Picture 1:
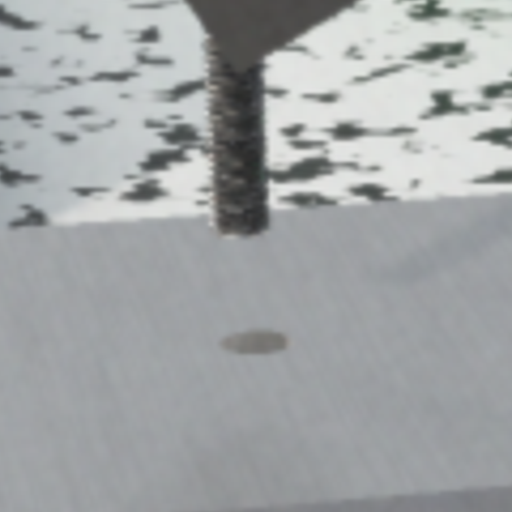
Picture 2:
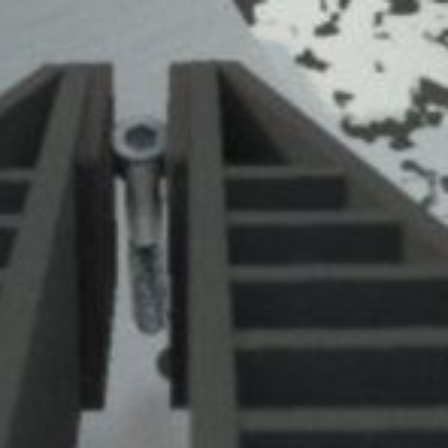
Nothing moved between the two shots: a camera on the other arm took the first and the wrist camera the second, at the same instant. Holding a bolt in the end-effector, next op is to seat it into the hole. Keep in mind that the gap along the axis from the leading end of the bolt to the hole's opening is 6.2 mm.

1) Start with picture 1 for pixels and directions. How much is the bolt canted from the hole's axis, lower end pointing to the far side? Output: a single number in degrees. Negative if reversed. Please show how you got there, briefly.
Lower end at [240, 231]
10 mm back along its center line: [232, 26]
If it were straight, that would be at [235, 26]
The difference has a component of 0.2 px to the far side
At about 5.25 px/mm, that's 0.2 / 5.25 = 0.0 mm
Its top leans asin(0.0 / 10) = 0° that way
Answer: 0

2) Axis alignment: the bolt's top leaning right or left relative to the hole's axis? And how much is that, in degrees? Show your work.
Lower end at [240, 231]
10 mm back along its center line: [232, 26]
If it were straight, that would be at [235, 26]
The difference has a component of 2.4 px left
At about 21.4 px/mm, that's 2.4 / 21.4 = 0.1 mm
Its top leans asin(0.1 / 10) = 1° that way, so its lower end points right
Answer: 1 degree left

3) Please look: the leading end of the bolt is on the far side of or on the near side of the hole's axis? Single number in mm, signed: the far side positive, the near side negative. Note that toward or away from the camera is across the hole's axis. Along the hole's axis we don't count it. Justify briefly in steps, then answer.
Picture 1: lower end at [240, 231], hole at [256, 342]
Picture 2: lower end at [149, 320], hole at [176, 363]
Let g be the gap along the axis, d the offset away from picture 1's camera, and s the offset to the right in picture 1
s ≈ -0.6 mm
In picture 1 it looks 5.3 mm out along the axis: 0.95 g + 0.32 d = 5.3
In picture 2 it looks -2.0 mm across the axis (right is positive): 0.97 d + 0.25 s = -2.0
Solving: g = 6.2 mm, d = -1.9 mm
Answer: -1.9

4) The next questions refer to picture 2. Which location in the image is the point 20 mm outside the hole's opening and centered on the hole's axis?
[171, 220]

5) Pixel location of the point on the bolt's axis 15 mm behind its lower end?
[143, 208]

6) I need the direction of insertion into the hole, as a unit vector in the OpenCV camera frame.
[0.03, 0.74, 0.67]

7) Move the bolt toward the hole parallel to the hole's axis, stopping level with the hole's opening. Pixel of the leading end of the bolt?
[151, 362]

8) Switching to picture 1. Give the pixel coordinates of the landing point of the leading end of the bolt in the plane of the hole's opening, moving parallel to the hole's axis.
[243, 356]
